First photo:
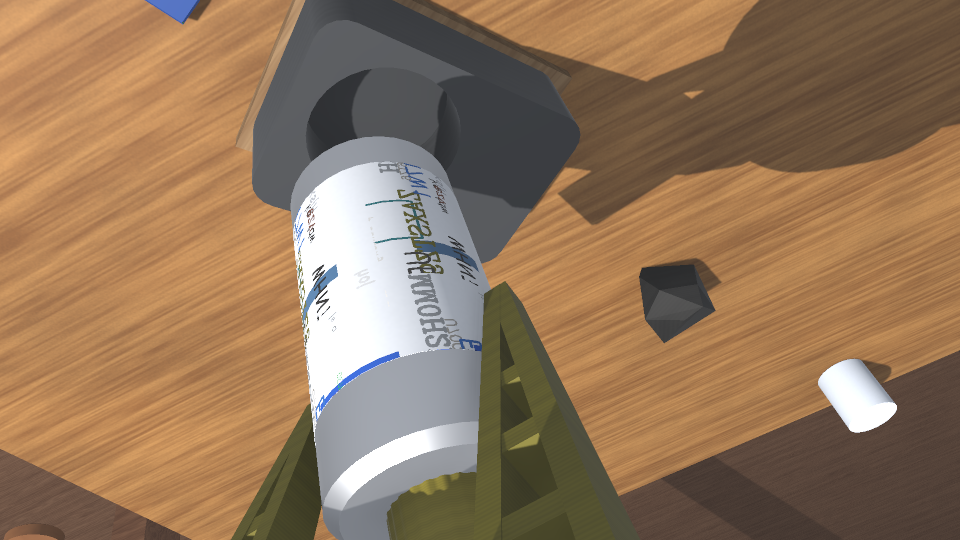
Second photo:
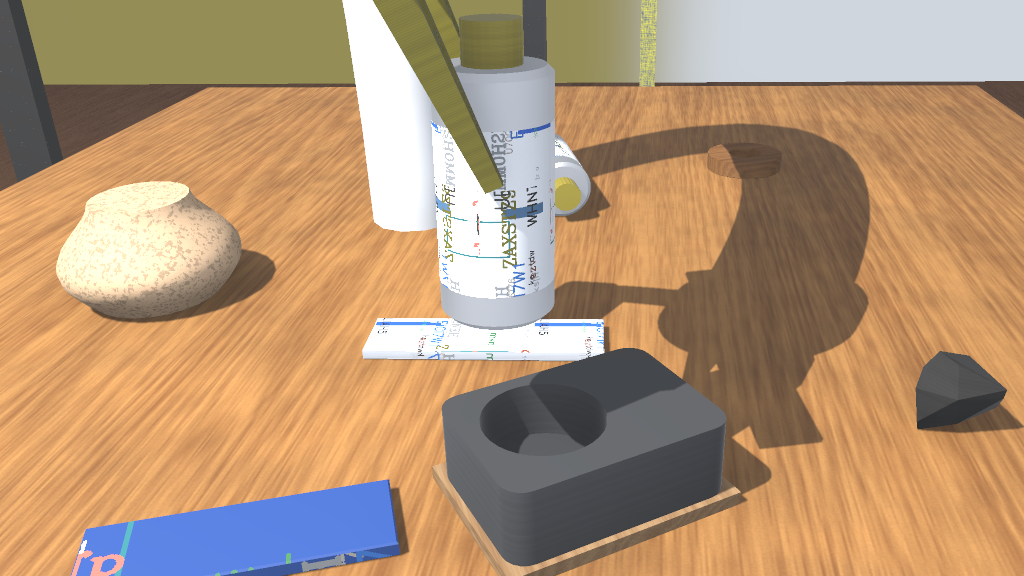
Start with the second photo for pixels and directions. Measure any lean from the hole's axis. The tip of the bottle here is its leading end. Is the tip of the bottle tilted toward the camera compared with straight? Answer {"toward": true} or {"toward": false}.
{"toward": true}
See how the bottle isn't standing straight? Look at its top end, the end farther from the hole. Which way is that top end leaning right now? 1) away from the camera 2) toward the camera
1
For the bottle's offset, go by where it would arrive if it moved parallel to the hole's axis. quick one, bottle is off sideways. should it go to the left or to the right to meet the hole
to the right
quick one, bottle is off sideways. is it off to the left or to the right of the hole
to the left
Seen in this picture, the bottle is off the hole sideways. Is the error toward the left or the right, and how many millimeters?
Toward the left, 12.7 mm
